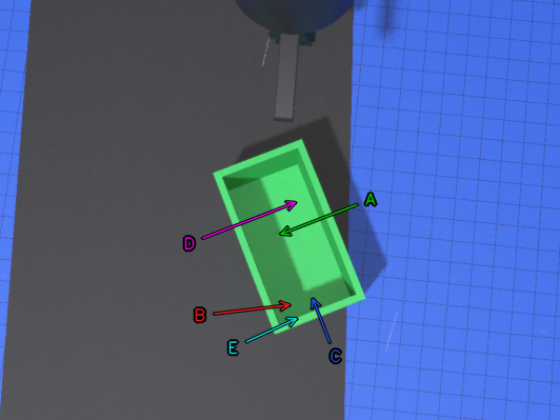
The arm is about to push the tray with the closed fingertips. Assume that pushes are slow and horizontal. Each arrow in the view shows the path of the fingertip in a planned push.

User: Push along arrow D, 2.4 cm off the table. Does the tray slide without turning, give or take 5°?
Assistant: No.
